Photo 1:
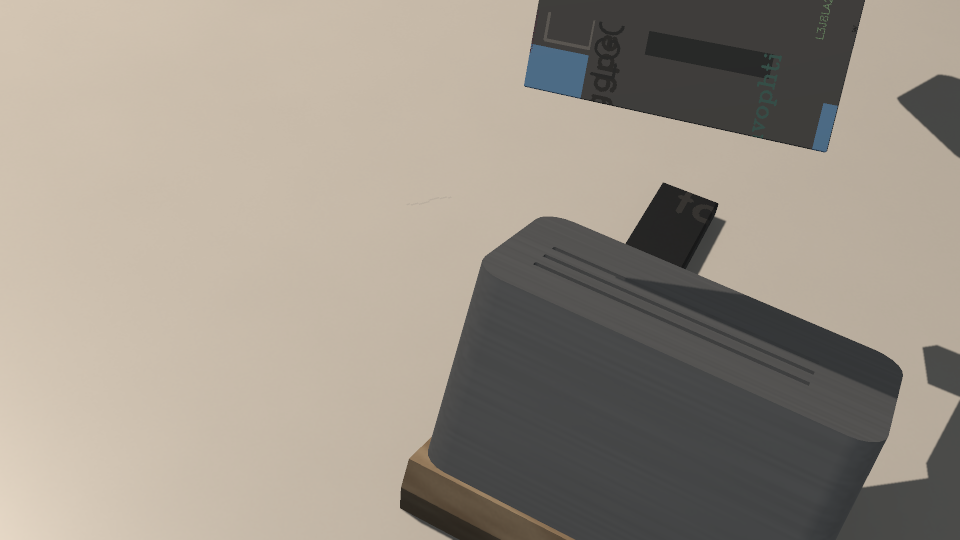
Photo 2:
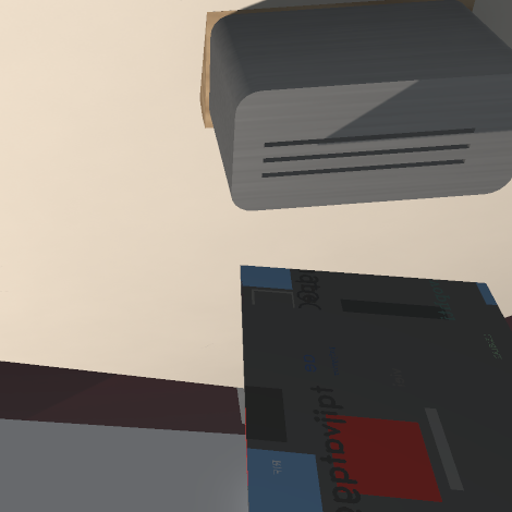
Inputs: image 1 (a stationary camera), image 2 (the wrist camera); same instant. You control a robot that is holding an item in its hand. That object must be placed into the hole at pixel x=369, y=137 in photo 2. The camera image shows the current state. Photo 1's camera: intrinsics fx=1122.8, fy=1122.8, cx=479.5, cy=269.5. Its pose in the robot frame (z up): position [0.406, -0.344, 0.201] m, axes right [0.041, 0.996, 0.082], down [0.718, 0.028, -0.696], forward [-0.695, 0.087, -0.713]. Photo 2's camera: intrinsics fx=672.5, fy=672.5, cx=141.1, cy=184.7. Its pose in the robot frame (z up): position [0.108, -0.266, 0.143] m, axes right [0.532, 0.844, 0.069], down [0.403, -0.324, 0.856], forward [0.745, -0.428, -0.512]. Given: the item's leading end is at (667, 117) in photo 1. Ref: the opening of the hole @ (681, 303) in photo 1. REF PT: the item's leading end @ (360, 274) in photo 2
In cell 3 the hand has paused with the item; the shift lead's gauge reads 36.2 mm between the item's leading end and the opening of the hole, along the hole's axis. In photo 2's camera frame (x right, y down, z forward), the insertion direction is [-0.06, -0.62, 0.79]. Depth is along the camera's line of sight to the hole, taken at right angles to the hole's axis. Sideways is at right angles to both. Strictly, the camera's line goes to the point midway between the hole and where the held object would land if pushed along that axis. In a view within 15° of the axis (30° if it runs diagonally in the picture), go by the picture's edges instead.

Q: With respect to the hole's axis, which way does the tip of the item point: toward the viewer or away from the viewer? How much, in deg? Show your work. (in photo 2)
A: If it were straight, the item would be seen about 50° from end-on
It's seen about 39° from end-on
Its rear end leans 50 - 39 = 11° toward the viewer, so its tip points away from the viewer
Answer: away, 11°
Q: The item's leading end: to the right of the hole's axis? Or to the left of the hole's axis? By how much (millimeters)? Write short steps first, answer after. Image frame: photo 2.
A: Tip at (360, 274), hole at (369, 137)
Gap along the axis ≈ 36.2 mm
Pushed straight in, it lands at (318, 177)
Its miss has a component of 63.7 px to the left
Scale that way ≈ 3.97 px/mm
Offset = 63.7 / 3.97 = 16.0 mm
Answer: left, 16.0 mm
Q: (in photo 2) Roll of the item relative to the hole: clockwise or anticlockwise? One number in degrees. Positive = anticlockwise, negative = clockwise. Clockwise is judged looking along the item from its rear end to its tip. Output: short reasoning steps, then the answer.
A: Across its tip, its midline runs from (246, 266) to (478, 283)
Matched to the hole, that would run from (245, 271) to (480, 278)
So it's rolled about 3° clockwise
Answer: -3
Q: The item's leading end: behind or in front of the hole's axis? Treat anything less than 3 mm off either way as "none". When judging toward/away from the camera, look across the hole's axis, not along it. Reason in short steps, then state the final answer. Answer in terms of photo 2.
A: Photo 2: tip at (360, 274), hole at (369, 137)
Photo 1: tip at (667, 117), hole at (681, 303)
Let g be the gap along the axis, d the offset away from photo 2's camera, and s the offset to the right in photo 2
s ≈ -16.1 mm
In photo 2 it looks 26.2 mm out along the axis: 0.64 g + 0.76 d + 0.05 s = 26.2
In photo 1 it looks 28.7 mm out along the axis: 0.91 g - 0.38 d + 0.15 s = 28.7
Solving: g = 36.3 mm, d = 5.0 mm
Answer: behind
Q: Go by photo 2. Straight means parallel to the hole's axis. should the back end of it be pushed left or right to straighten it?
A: right
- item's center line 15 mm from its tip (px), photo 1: (686, 29)
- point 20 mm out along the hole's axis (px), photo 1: (716, 209)
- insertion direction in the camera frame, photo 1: [-0.25, 0.86, 0.44]
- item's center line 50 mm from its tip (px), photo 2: (414, 466)
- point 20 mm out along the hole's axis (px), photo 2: (397, 185)
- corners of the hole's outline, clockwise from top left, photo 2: (268, 142), (472, 128), (470, 132), (267, 147)
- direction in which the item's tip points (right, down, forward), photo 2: [0.11, -0.50, 0.86]
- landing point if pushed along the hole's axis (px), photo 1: (604, 299)
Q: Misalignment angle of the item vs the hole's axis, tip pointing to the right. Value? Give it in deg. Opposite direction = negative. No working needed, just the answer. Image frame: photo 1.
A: 8
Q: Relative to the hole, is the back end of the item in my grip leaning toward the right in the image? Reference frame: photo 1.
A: No
